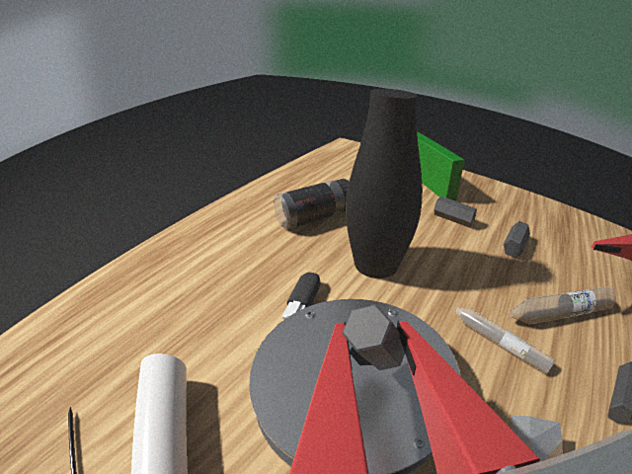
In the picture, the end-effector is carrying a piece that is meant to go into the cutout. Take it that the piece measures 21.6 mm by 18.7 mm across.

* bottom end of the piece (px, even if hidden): (387, 351)
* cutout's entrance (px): (368, 351)
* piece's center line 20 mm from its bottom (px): (378, 341)
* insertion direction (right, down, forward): [0.00, 0.82, 0.57]
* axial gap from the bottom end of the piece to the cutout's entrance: 19 mm
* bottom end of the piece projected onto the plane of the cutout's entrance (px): (382, 371)
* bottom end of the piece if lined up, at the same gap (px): (371, 331)
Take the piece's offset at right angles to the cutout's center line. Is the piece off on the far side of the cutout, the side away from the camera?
No
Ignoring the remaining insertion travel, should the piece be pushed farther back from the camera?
Yes.
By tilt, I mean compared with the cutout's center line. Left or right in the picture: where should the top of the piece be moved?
Right
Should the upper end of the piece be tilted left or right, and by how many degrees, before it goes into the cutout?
Right, 16 degrees
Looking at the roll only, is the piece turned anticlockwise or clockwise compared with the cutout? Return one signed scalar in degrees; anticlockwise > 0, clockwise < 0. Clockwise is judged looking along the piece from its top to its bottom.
0
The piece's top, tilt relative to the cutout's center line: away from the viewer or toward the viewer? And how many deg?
26 deg toward
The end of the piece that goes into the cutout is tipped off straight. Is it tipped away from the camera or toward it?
away
